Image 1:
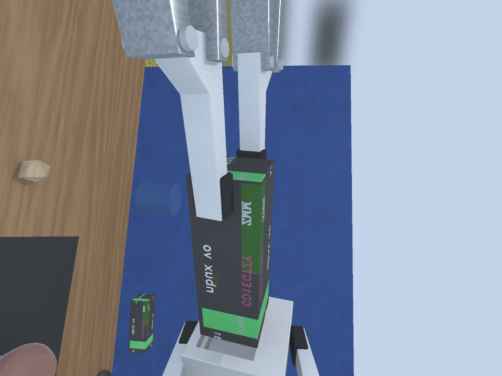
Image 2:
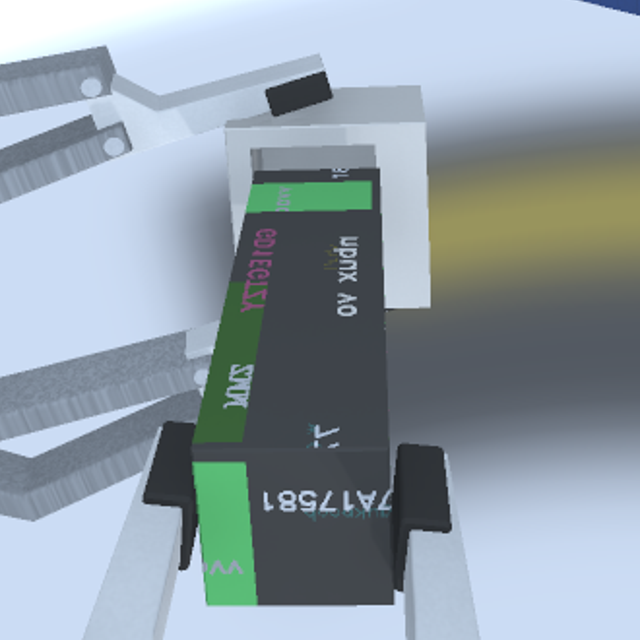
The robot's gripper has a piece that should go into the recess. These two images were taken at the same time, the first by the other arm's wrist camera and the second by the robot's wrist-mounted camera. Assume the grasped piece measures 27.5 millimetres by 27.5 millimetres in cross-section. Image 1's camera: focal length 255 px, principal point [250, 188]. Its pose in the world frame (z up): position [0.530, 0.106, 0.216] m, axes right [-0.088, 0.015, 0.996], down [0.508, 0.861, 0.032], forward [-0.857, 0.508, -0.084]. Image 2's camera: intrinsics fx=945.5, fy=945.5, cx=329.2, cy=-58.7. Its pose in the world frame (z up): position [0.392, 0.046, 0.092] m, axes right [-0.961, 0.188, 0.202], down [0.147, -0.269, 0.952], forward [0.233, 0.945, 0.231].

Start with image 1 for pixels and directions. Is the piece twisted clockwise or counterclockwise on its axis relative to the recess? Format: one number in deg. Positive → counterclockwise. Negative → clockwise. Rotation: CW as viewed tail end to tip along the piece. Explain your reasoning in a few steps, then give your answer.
Across its tip, its midline runs from [211, 311] to [263, 323]
Matched to the recess, that would run from [211, 312] to [263, 323]
So it's rolled about 0°
Final answer: 0

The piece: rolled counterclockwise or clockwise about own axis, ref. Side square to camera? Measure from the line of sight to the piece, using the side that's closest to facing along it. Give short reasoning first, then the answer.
Across its tip, its midline runs from [211, 311] to [263, 323]
Square to the camera, that would run from [209, 318] to [263, 316]
So it's rolled about 18° clockwise
Final answer: clockwise

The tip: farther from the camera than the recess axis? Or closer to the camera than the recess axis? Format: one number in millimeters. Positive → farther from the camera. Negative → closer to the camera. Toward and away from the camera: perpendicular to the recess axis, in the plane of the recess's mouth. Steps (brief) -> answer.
Image 1: tip at [236, 317], recess at [233, 327]
Image 2: tip at [320, 224], recess at [315, 202]
Let g be the gap along the axis, d the offset away from image 1's camera, and s the offset to the right in image 1
s ≈ 2.1 mm
In image 1 it looks 4.4 mm out along the axis: 0.64 g + 0.77 d - 0.01 s = 4.4
In image 2 it looks 4.6 mm out along the axis: 0.5 g - 0.38 d + 0.78 s = 4.6
Solving: g = 6.3 mm, d = 0.5 mm
Final answer: 0.5

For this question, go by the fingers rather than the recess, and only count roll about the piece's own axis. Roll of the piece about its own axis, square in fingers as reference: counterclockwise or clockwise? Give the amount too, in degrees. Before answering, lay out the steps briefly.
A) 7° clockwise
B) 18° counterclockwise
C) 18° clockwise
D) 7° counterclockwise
Across its tip, its midline runs from [211, 311] to [263, 323]
Square in the fingers, that would run from [213, 309] to [262, 326]
So it's rolled about 7° counterclockwise
Final answer: D
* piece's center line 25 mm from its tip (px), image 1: [236, 278]
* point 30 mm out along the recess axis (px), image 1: [231, 281]
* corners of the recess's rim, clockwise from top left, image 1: [217, 301], [265, 311], [253, 361], [195, 346]
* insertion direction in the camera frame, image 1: [-0.01, 0.93, 0.37]
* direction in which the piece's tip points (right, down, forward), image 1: [-0.01, 0.93, 0.37]
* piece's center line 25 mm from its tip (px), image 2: [314, 292]
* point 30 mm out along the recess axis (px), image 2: [308, 281]
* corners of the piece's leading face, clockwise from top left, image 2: [254, 169], [379, 166], [383, 277], [262, 279]
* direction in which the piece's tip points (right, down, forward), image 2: [0.04, -0.25, 0.97]
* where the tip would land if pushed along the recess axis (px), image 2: [321, 209]
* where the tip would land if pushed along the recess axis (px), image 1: [237, 326]
